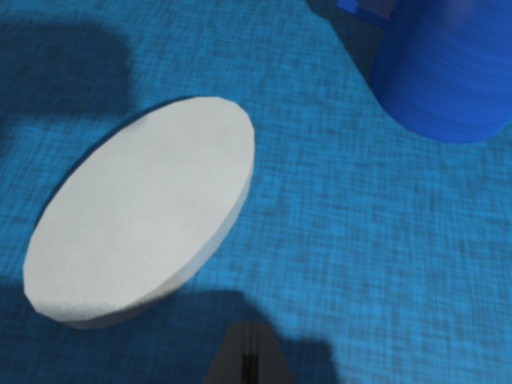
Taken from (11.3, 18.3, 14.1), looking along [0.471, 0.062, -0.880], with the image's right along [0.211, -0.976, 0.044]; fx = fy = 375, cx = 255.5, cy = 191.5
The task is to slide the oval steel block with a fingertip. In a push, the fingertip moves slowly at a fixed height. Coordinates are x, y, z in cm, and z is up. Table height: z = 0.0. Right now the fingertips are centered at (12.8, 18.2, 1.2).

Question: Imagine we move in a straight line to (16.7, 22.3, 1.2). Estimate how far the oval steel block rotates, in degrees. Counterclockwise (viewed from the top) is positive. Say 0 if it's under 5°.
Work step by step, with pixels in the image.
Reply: The push goes from (249, 343) to (166, 209).
In the image, it goes mostly up.
The center of mass is at (155, 200). Projected to the push's height, it's at (153, 196).
The push's line passes through the center of mass.
Pushing up, through the center of mass, slides it with almost no turn.
Answer: 0
